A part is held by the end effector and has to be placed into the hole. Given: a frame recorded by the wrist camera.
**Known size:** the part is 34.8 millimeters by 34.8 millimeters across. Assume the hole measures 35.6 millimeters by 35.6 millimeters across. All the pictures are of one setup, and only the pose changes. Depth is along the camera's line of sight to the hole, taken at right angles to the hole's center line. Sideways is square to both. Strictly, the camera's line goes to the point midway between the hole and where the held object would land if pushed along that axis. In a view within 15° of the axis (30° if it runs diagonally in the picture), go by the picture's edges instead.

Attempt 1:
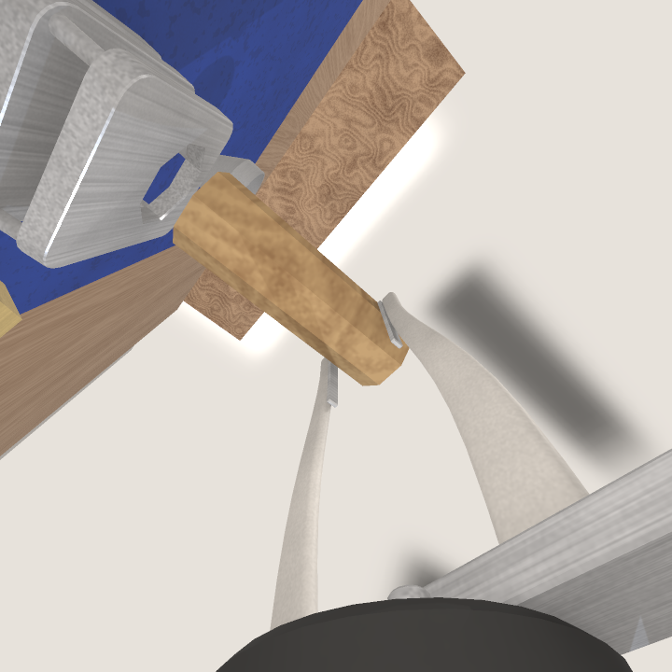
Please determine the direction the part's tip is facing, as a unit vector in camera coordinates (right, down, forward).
[-0.75, -0.59, -0.29]

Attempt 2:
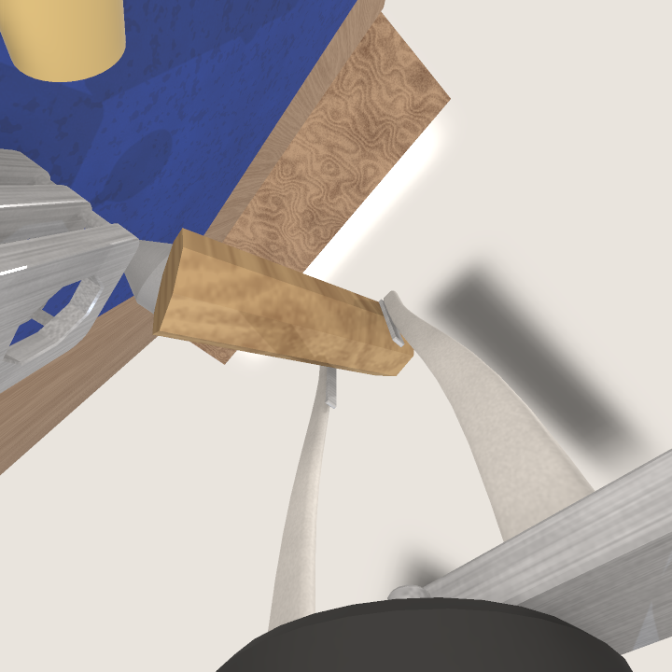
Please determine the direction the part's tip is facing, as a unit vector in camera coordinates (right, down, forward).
[-0.79, -0.20, -0.58]

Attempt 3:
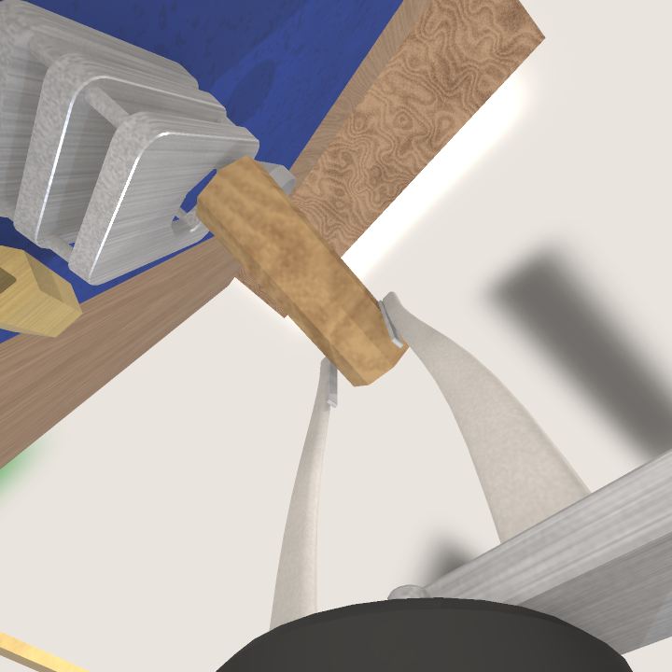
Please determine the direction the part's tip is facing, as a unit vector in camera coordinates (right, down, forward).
[-0.66, -0.73, -0.16]

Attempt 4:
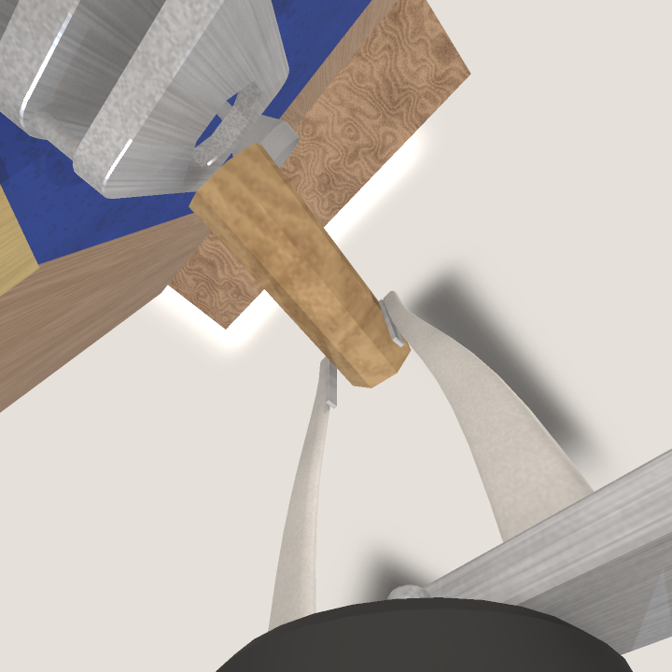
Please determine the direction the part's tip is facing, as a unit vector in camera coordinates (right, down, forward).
[-0.60, -0.70, -0.38]

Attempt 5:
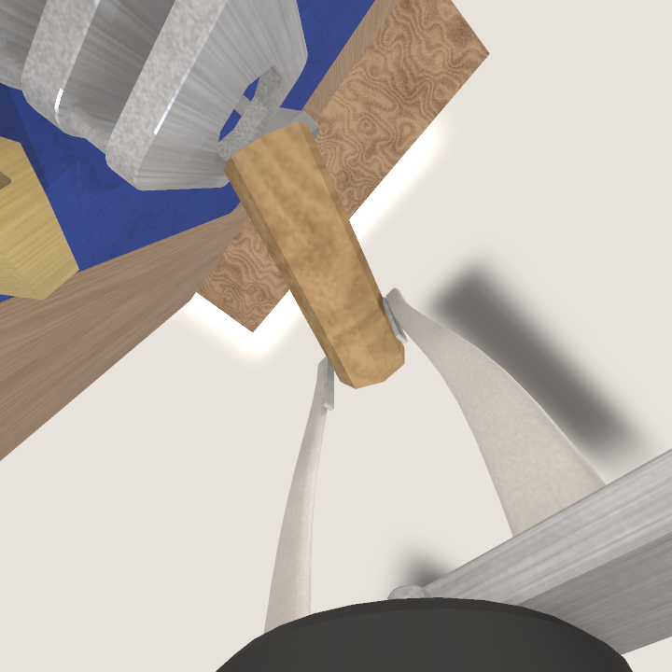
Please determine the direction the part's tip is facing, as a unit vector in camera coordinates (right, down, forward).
[-0.43, -0.82, -0.37]

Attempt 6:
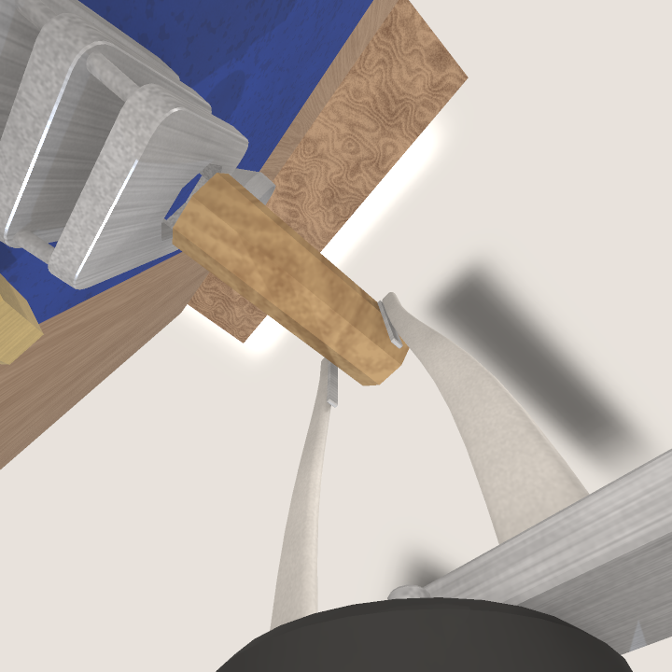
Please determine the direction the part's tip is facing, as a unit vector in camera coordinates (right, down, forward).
[-0.76, -0.59, -0.28]

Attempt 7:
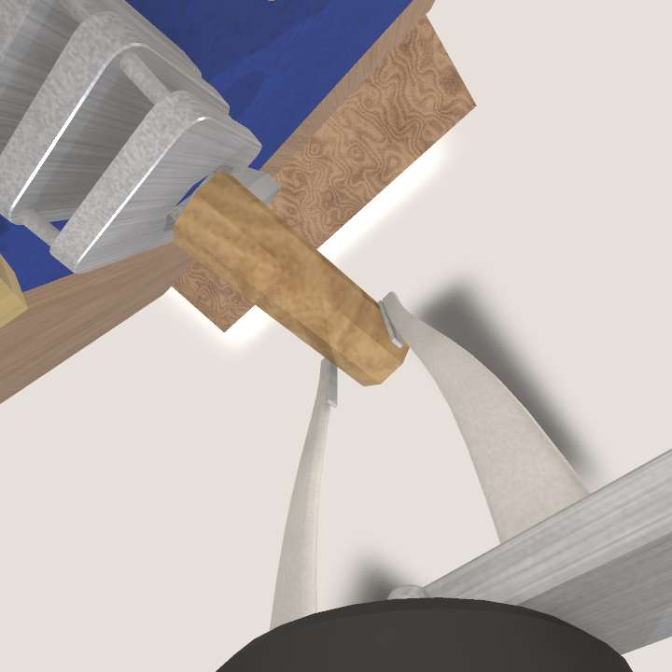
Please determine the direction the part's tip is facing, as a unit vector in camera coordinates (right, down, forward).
[-0.75, -0.59, -0.29]

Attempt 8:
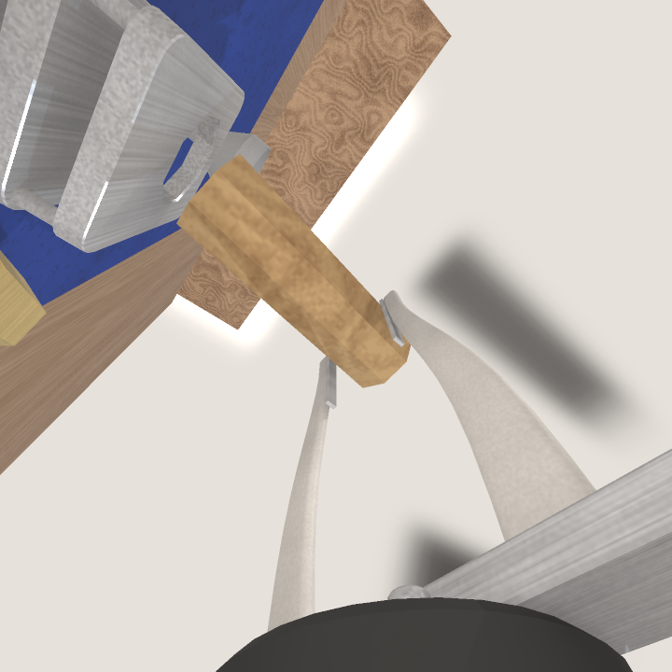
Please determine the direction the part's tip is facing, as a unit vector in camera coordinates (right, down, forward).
[-0.68, -0.63, -0.38]
